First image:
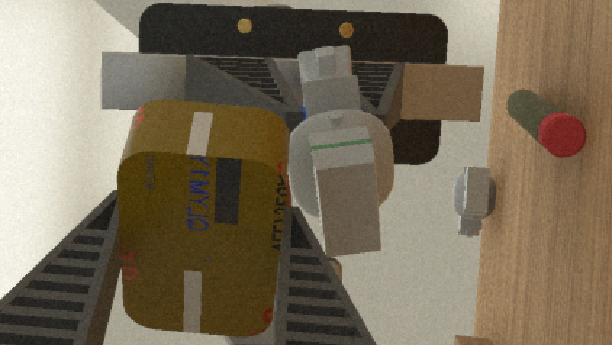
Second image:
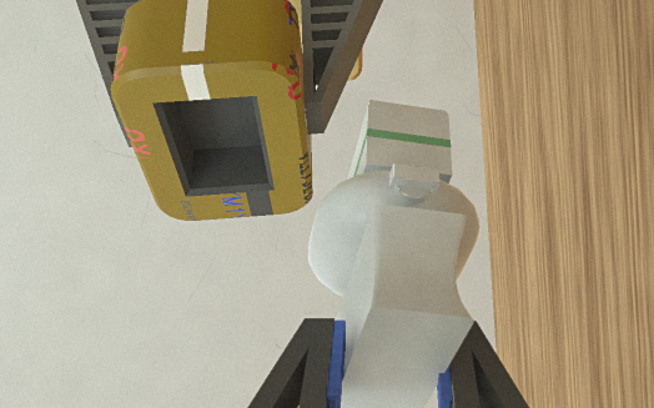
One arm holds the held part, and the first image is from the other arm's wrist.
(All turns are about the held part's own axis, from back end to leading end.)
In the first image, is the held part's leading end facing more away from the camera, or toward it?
toward
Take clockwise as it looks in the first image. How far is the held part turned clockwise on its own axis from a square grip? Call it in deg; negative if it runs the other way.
-11
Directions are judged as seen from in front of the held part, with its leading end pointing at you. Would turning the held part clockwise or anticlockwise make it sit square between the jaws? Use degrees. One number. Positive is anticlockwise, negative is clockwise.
-11
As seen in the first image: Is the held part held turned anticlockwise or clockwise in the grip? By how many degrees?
11 degrees anticlockwise
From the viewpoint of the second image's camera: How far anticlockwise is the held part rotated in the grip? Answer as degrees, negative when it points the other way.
-11
